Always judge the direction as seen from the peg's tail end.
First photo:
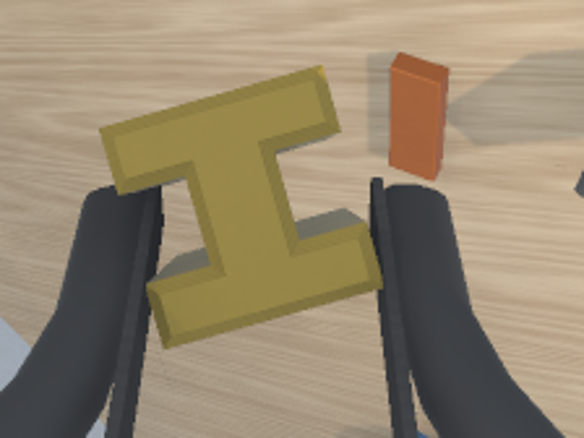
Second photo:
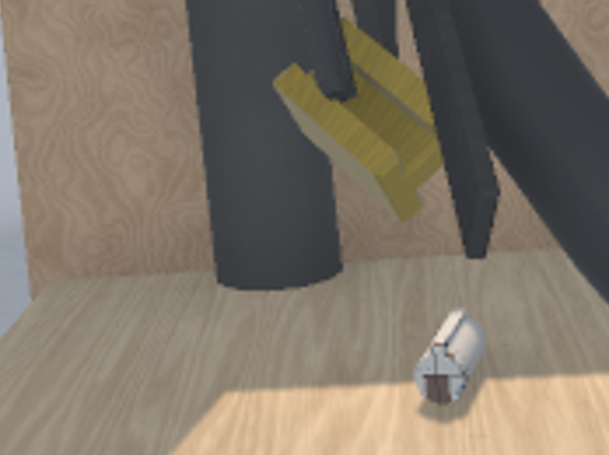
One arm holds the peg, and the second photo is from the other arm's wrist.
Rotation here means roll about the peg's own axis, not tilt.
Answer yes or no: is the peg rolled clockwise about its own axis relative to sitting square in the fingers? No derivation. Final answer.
no
